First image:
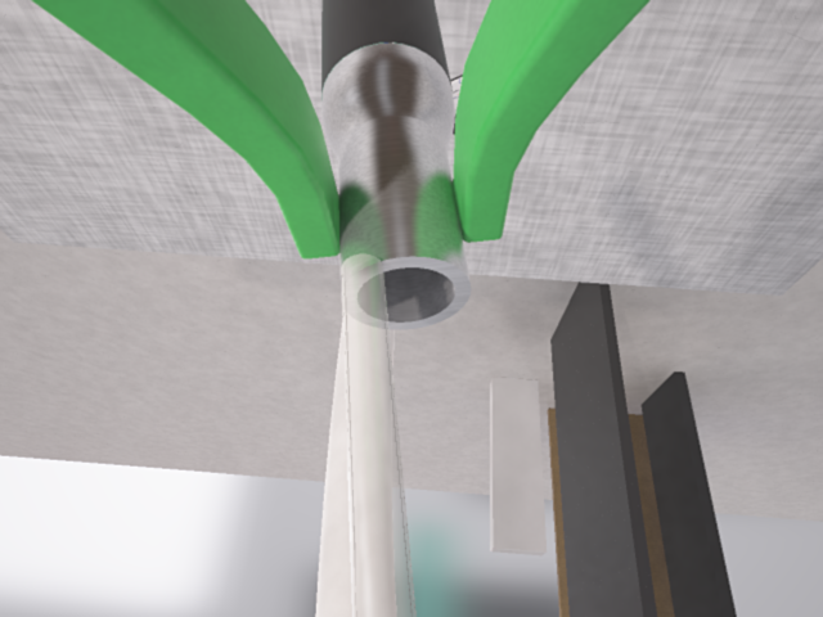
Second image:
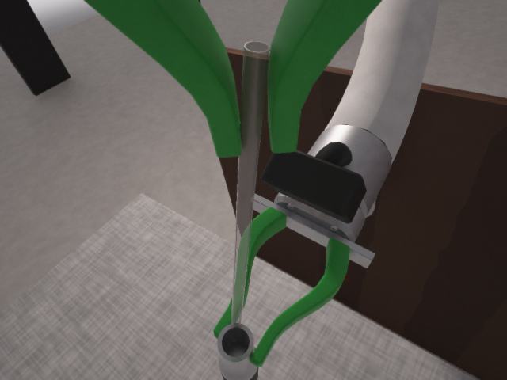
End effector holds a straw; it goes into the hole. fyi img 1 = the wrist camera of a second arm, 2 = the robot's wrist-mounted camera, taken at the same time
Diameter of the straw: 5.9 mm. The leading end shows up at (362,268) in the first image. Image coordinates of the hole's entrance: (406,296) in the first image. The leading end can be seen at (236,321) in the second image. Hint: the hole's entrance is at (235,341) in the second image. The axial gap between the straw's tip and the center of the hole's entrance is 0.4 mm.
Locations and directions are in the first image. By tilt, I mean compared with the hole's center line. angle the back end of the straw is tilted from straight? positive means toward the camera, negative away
+5°
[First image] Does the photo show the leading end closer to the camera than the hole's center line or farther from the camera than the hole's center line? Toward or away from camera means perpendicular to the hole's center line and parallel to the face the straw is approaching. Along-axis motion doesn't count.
closer
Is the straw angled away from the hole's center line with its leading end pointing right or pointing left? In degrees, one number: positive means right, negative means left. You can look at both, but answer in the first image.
-1
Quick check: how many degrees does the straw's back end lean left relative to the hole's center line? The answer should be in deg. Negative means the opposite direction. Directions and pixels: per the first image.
-1
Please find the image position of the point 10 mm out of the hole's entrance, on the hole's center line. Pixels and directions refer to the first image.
(411,352)
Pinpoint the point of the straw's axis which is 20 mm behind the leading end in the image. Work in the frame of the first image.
(370,390)
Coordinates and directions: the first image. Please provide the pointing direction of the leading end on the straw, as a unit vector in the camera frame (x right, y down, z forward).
[-0.11, -0.79, 0.61]
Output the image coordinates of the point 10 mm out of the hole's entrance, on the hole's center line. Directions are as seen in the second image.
(234,336)
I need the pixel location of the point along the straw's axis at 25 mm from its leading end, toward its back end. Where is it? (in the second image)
(237,303)
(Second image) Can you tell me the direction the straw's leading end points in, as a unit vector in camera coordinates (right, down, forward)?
[-0.07, 0.68, 0.73]
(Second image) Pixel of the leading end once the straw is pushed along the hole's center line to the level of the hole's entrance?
(236,321)
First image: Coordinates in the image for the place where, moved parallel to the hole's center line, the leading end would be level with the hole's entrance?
(362,265)
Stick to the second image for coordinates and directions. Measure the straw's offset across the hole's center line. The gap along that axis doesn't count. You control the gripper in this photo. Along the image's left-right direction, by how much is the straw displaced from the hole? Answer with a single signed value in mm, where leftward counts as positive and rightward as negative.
-2.0 mm
